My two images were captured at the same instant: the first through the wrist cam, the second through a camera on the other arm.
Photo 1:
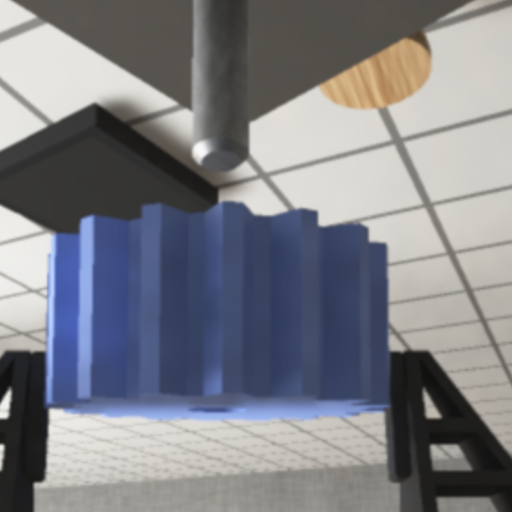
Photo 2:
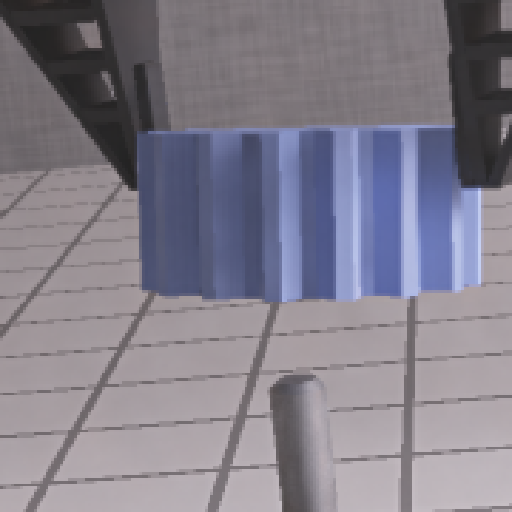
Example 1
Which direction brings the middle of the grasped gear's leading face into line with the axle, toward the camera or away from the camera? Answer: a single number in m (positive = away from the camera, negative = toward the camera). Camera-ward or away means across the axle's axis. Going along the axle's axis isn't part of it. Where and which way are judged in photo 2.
-0.0045
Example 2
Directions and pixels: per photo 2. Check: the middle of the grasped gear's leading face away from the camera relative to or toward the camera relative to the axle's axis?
Away
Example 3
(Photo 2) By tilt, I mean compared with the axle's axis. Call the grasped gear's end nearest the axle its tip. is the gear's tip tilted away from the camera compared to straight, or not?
no
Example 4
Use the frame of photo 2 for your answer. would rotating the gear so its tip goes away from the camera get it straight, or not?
yes
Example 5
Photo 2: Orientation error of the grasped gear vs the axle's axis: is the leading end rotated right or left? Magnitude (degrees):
Left, 5°
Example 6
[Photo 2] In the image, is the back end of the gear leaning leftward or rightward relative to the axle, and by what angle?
Rightward, 5°
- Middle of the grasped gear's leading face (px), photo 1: (217, 259)
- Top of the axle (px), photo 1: (220, 161)
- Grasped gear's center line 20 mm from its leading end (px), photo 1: (216, 401)
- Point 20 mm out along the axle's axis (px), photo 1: (221, 299)
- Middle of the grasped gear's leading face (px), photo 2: (310, 285)
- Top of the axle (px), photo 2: (296, 379)
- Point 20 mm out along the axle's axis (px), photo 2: (281, 235)
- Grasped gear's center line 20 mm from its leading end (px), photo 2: (308, 137)
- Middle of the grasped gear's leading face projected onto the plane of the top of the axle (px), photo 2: (319, 368)
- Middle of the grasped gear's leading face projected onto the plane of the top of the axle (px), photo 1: (217, 182)
